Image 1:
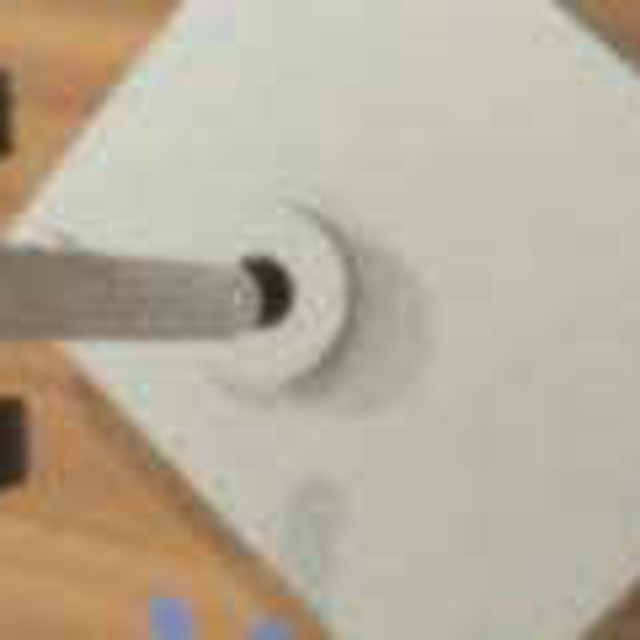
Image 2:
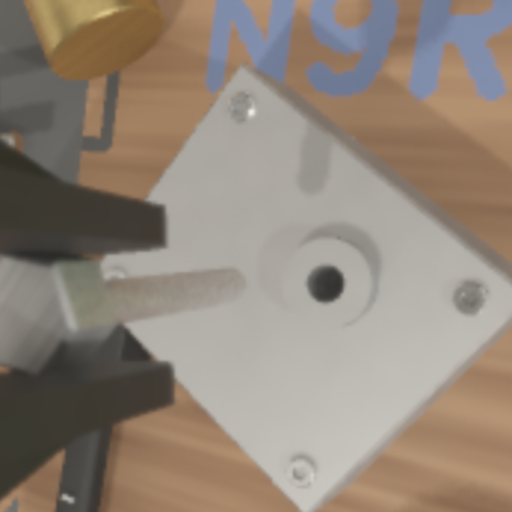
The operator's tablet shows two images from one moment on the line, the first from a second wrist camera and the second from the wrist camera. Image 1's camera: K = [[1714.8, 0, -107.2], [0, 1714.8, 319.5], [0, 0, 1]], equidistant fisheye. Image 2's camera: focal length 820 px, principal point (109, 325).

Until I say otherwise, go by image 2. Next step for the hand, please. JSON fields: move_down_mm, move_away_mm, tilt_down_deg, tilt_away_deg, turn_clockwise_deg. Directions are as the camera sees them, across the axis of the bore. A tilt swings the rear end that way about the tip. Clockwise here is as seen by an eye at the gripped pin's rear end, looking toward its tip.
{"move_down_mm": 0.4, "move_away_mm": -6.0, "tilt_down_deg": -2, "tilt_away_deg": 0, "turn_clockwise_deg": 0}
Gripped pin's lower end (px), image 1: (225, 302)
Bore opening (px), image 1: (259, 293)
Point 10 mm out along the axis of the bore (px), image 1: (207, 295)
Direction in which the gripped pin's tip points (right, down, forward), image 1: [0.56, 0.01, 0.83]
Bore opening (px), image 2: (325, 283)
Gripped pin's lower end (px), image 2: (230, 285)
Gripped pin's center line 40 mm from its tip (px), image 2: (51, 310)
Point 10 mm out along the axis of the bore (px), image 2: (302, 285)
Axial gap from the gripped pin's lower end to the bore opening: 21.1 mm
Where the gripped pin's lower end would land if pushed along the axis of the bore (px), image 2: (287, 283)
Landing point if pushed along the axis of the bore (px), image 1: (334, 296)
